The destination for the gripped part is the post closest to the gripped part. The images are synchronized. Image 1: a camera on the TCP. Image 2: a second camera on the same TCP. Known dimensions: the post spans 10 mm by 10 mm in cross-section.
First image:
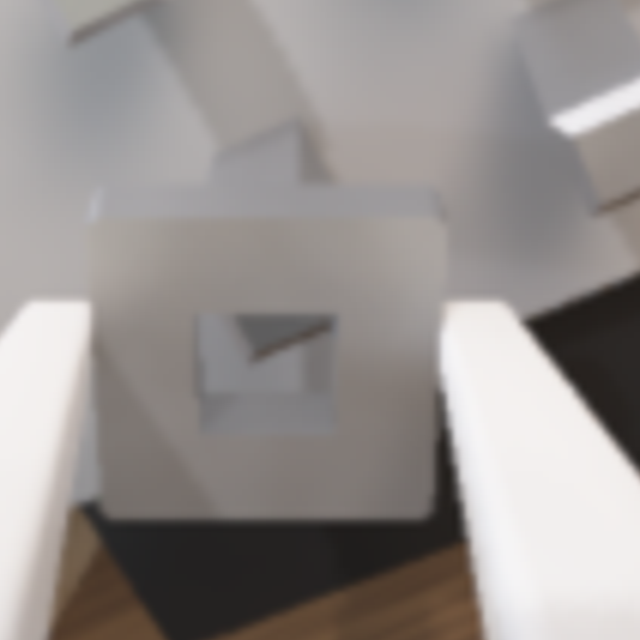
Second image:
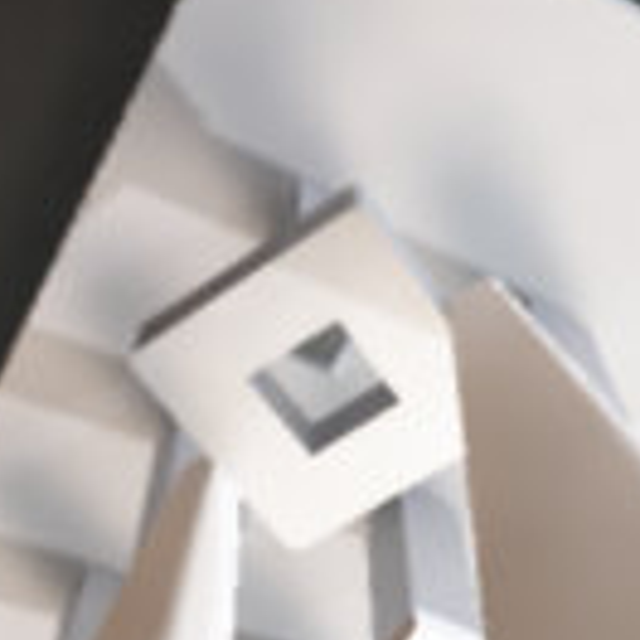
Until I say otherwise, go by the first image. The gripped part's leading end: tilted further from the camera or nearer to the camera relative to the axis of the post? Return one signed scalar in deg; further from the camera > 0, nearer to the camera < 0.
0
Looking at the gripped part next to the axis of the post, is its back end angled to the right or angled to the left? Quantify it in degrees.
Right, 1°
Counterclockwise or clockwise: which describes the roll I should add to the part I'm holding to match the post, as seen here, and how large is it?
Counterclockwise, 26°.
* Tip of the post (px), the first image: (272, 306)
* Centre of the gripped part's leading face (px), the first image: (266, 334)
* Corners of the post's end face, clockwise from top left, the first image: (218, 290), (290, 258), (325, 323), (254, 354)
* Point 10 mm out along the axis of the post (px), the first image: (270, 361)
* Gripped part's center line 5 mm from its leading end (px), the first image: (266, 363)
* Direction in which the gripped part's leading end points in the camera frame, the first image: [0.00, -0.47, 0.88]
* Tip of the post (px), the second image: (318, 329)
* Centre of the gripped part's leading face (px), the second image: (325, 358)
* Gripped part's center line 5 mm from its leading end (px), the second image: (324, 380)
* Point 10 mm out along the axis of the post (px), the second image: (318, 371)
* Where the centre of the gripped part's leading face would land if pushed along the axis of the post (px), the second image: (324, 332)
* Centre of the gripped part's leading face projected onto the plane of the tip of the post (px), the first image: (267, 300)
